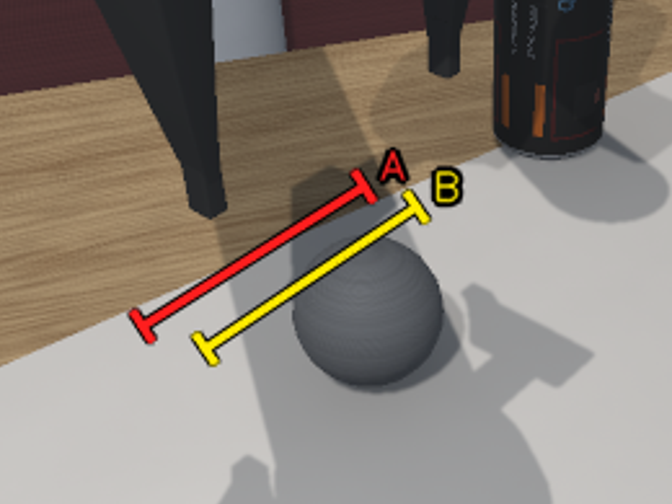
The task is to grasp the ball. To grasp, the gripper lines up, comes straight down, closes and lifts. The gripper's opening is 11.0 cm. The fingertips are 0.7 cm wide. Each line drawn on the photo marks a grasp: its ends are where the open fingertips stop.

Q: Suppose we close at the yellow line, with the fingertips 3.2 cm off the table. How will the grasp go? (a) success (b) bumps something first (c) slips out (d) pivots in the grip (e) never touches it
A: c
